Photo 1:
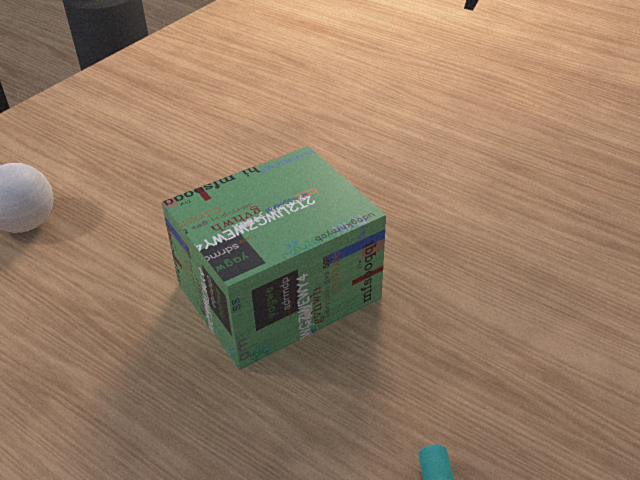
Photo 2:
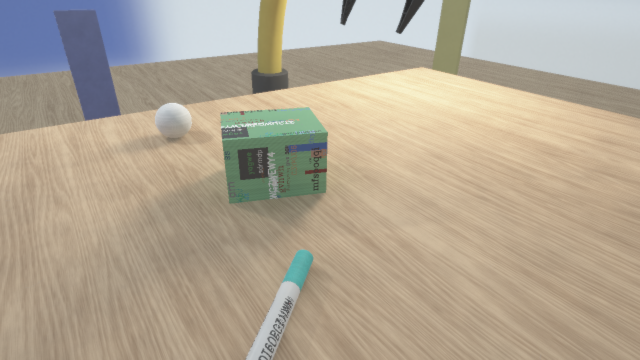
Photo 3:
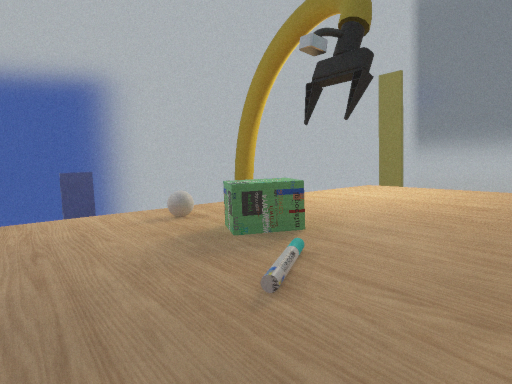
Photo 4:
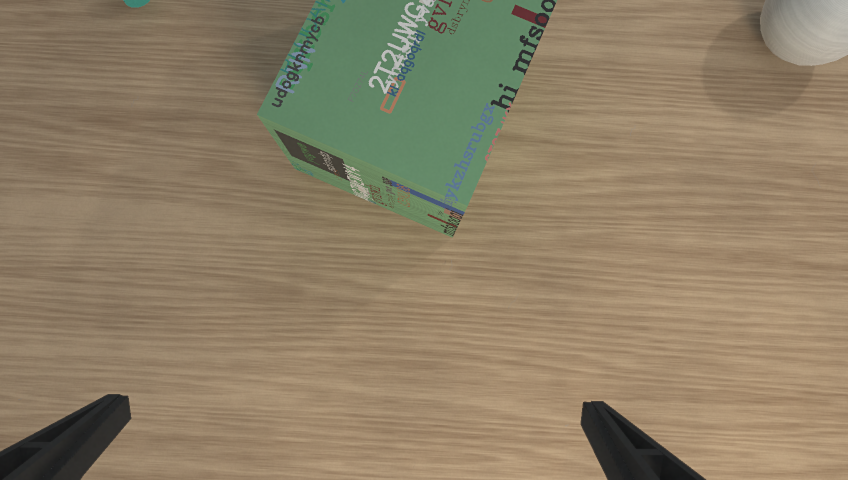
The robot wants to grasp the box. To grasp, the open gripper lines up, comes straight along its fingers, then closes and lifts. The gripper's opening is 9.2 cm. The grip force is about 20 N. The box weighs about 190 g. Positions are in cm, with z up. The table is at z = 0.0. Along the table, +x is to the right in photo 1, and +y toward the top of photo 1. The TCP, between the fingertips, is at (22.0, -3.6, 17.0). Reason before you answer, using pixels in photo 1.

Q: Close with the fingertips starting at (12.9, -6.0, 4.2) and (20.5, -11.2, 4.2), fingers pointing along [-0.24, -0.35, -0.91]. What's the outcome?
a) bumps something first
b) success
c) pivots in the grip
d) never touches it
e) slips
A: Open fingertips: (272, 175) and (377, 218)
Their height above the table: 4.2 cm
Way in: clear.
The fingers overlap it by 1.9 cm from their tips.
They meet a corner or a slope.
That's too steep for friction to hold.
Answer: e
